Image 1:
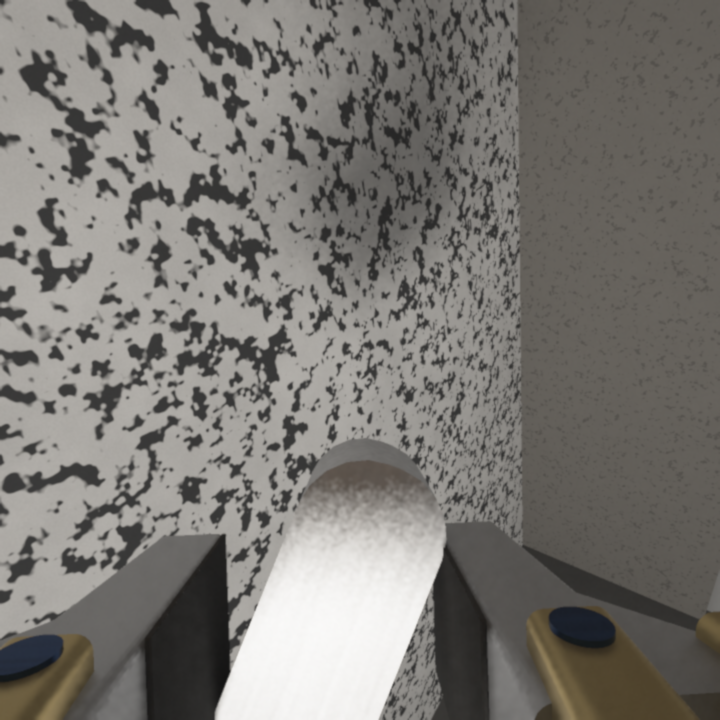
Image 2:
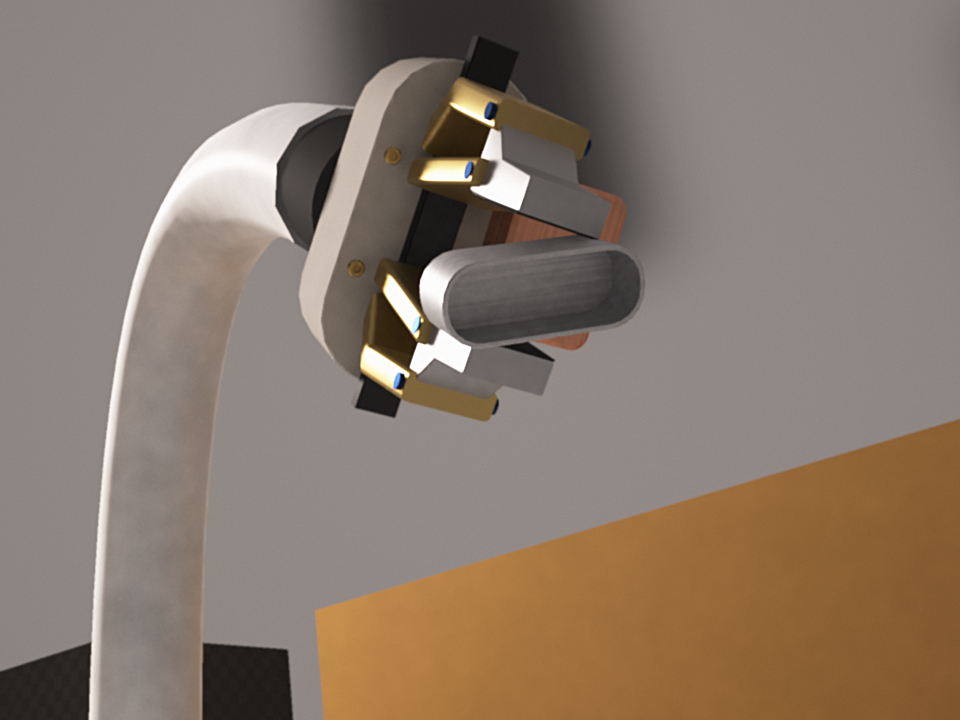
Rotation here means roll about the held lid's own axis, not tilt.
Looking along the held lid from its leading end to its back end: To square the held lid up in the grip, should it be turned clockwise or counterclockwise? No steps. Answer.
Clockwise
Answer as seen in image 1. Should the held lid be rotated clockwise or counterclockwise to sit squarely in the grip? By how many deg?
Counterclockwise, 24°
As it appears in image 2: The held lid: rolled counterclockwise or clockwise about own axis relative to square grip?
Counterclockwise
